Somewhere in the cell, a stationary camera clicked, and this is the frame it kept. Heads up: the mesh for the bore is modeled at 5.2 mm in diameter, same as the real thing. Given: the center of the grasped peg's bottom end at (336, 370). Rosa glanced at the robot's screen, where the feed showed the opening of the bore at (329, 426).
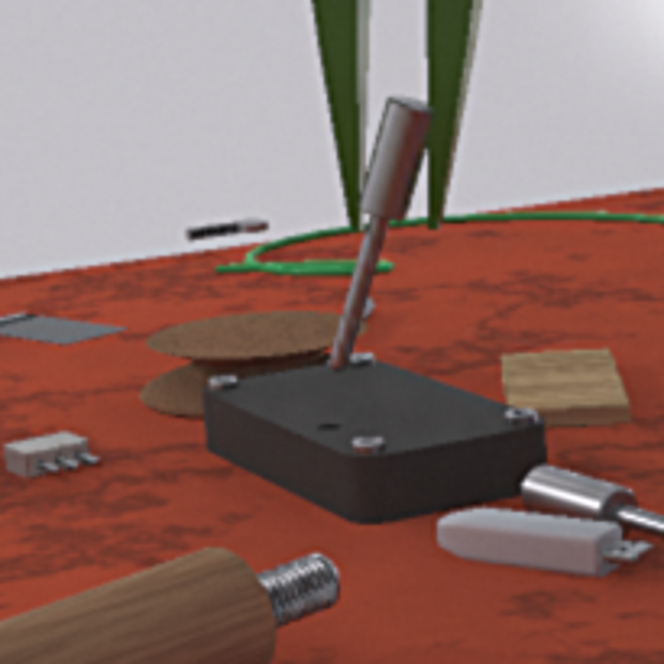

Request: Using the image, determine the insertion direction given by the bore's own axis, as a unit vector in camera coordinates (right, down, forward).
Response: [0.08, 0.98, 0.20]
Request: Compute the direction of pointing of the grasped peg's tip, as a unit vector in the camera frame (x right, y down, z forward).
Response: [-0.24, 0.92, 0.29]
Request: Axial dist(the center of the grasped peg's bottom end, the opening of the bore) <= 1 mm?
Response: No
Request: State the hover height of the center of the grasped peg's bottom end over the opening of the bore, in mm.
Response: 13
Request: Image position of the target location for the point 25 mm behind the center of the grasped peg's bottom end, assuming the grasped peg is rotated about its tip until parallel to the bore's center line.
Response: (328, 255)
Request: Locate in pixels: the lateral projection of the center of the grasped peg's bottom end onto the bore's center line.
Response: (325, 366)
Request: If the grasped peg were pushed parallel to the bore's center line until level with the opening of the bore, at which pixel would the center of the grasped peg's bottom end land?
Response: (340, 431)
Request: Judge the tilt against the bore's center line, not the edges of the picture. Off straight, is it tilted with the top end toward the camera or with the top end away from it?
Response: Top toward
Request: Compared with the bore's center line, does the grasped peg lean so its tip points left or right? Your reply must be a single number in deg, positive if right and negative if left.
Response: -19
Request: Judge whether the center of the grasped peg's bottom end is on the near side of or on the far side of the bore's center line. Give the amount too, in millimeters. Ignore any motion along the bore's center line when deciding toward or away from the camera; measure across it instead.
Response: Hard to tell from this view: probably between 8 mm to the near side and 5 mm to the far side. A closer look or another angle would help.
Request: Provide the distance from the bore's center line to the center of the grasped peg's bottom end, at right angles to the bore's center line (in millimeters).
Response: 5
